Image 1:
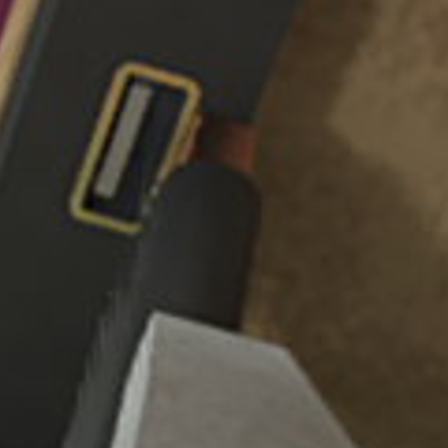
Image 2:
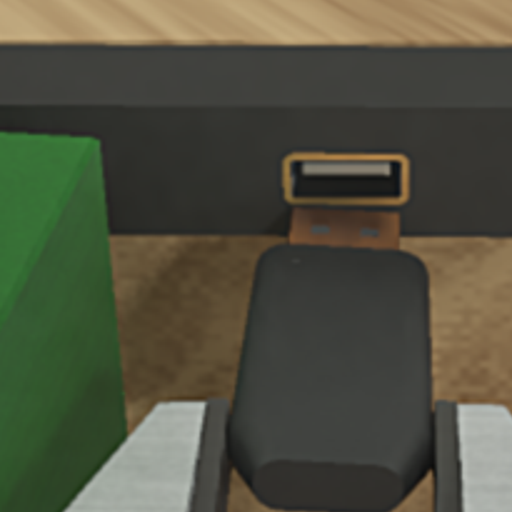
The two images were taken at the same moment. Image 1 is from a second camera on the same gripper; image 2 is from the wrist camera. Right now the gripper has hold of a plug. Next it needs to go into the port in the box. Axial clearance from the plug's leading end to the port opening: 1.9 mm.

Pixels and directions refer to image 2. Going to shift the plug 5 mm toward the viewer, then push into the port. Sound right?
Not yet. Swing the plug's tail end 6° away from the viewer, pivoting on its leading end. Turn it 3° anticlockwise, as seen from its tail end. Then make that move, and guide it straight in.
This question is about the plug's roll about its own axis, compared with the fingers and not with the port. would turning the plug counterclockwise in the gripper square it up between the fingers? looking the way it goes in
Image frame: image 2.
yes
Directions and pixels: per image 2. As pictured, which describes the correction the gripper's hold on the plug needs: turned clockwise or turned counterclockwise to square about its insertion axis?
It needs to be turned counterclockwise.
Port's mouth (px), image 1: [133, 150]
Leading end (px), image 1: [198, 184]
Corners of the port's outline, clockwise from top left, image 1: [128, 70], [191, 89], [139, 227], [78, 209]
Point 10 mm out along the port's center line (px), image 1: [129, 220]
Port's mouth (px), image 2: [346, 179]
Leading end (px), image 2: [345, 228]
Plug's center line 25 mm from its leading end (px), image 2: [338, 334]
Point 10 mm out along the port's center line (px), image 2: [344, 225]
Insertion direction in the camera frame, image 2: [0.01, -0.58, 0.82]
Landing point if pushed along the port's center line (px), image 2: [345, 219]
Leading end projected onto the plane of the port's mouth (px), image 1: [198, 171]
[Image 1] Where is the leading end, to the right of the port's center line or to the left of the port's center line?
Right
